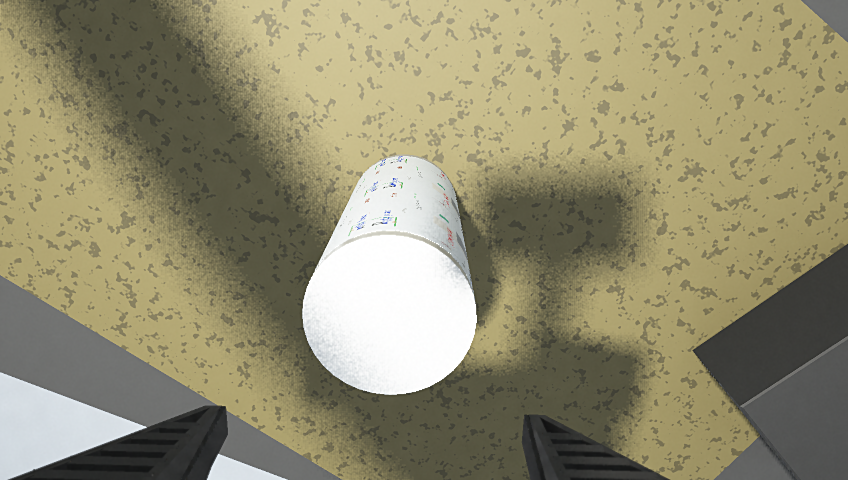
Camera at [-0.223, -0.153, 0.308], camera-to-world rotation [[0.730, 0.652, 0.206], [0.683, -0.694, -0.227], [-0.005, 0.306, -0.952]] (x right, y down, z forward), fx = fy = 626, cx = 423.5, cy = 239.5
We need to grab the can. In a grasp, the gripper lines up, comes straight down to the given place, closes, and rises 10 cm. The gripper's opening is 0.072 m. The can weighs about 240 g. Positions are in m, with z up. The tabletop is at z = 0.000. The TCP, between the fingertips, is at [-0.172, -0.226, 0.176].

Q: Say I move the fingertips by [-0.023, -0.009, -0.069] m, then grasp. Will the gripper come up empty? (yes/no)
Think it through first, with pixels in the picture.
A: Open fingertips: [221, 279] and [430, 285]
Their height above the table: 0.107 m
Way in: a finger hits the can at [433, 307].
Answer: yes

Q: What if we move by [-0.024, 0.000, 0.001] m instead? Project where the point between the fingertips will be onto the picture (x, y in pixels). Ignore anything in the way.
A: [299, 365]

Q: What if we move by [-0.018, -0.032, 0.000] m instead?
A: [236, 460]
